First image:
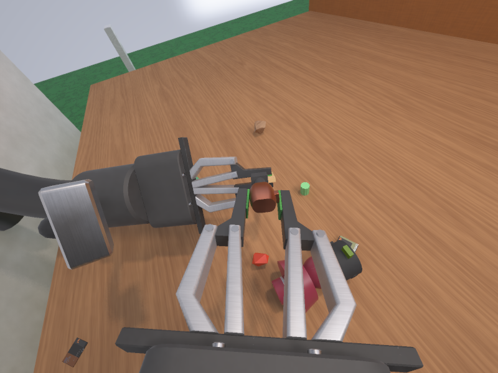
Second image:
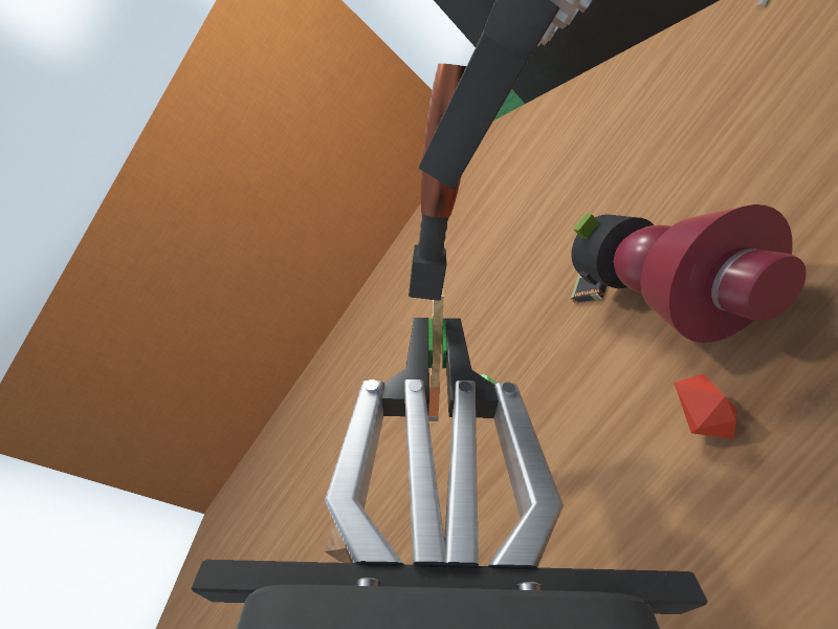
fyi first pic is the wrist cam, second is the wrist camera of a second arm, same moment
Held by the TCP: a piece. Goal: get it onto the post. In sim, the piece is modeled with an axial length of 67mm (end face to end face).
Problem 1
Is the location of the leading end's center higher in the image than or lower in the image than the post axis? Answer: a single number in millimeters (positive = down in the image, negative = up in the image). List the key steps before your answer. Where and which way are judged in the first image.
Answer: Leading end at [259, 178], post at [271, 180]
Gap along the axis ≈ 8.4 mm
Pushed straight on, it lands at [259, 176]
Its miss has a component of 3.6 px up in the image
Scale that way ≈ 0.97 px/mm
Offset = 3.6 / 0.97 = 3.7 mm
Answer: -3.7
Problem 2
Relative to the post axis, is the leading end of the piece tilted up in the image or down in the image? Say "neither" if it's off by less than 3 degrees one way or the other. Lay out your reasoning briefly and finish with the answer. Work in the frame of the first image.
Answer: Leading end at [259, 178]
50 mm back along its center line: [262, 196]
If it were straight, that would be at [259, 190]
The difference has a component of 6.7 px down in the image
At about 1.33 px/mm, that's 6.7 / 1.33 = 5.0 mm
Its back end leans asin(5.0 / 50) = 6° that way, so its leading end points up in the image
Answer: up
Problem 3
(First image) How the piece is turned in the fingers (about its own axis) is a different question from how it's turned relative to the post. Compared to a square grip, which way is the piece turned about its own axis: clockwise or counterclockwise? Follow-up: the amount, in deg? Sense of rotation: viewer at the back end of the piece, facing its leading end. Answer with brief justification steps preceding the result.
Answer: Across its leading end, its midline runs from [251, 179] to [266, 177]
Square in the fingers, that would run from [251, 177] to [266, 178]
So it's rolled about 9° counterclockwise
Answer: counterclockwise, 9 degrees
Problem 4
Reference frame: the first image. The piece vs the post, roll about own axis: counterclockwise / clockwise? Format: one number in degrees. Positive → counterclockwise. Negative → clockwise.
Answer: -2
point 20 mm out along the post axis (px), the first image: [273, 184]
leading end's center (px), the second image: [425, 288]
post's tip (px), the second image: [438, 291]
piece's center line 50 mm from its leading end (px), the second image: [446, 138]
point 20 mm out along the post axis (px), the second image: [440, 246]
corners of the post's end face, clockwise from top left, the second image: [433, 286], [443, 286], [443, 296], [433, 296]
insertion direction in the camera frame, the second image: [0.00, 0.82, 0.58]
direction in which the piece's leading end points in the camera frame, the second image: [-0.11, 0.83, 0.55]
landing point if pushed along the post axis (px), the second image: [424, 307]
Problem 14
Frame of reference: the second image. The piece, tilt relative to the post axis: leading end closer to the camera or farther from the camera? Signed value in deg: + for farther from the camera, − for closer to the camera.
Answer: -2
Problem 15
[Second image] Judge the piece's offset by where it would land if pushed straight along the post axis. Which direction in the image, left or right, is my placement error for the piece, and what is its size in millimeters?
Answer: Left, 5.2 mm
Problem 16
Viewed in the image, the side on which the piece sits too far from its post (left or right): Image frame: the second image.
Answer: Left
